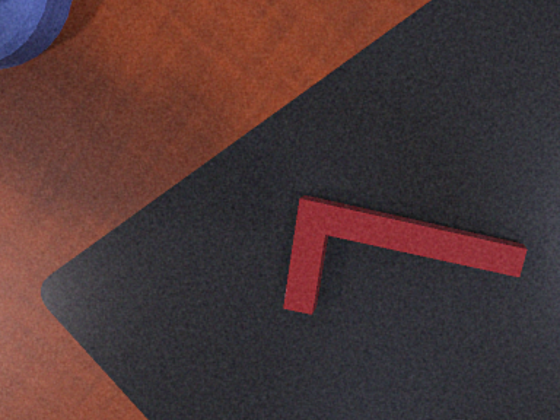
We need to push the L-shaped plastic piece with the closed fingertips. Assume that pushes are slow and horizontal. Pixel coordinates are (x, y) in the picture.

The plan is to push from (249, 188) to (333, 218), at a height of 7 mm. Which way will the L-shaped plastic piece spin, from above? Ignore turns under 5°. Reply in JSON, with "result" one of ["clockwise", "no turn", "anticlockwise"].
{"result": "no turn"}
